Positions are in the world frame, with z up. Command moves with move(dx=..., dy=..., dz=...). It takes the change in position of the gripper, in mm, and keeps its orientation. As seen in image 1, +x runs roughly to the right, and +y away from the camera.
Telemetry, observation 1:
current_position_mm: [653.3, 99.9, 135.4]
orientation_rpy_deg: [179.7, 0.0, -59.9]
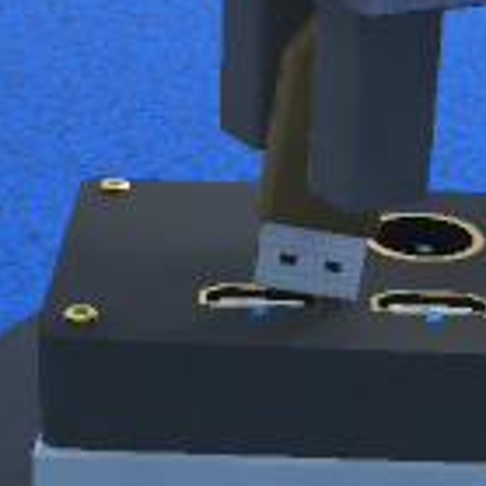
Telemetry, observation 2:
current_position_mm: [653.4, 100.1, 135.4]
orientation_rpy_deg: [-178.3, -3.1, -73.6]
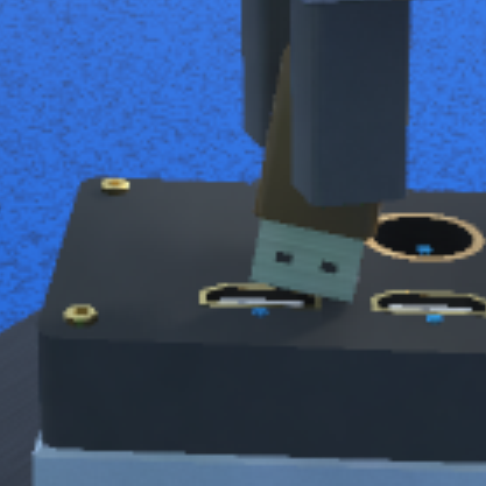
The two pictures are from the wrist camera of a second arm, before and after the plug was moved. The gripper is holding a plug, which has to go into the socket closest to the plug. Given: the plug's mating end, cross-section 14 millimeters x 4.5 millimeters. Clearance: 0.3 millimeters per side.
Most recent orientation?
[-178.3, -3.1, -73.6]

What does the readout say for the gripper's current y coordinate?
100.1

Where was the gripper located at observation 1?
[653.3, 99.9, 135.4]

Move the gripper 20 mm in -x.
move(dx=-20.0, dy=0.0, dz=0.0)
